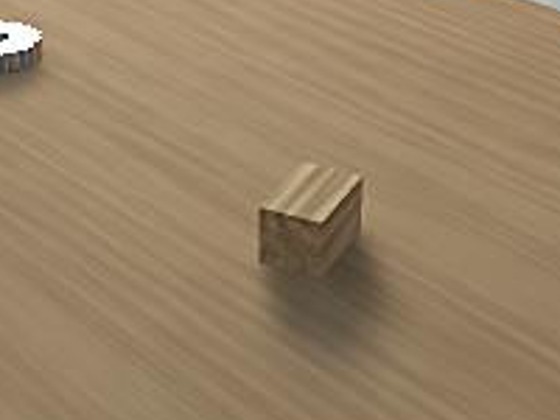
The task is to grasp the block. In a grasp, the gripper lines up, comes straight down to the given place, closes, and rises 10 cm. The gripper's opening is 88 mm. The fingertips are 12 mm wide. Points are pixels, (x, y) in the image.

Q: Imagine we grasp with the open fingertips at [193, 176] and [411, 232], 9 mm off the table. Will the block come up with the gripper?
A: Yes
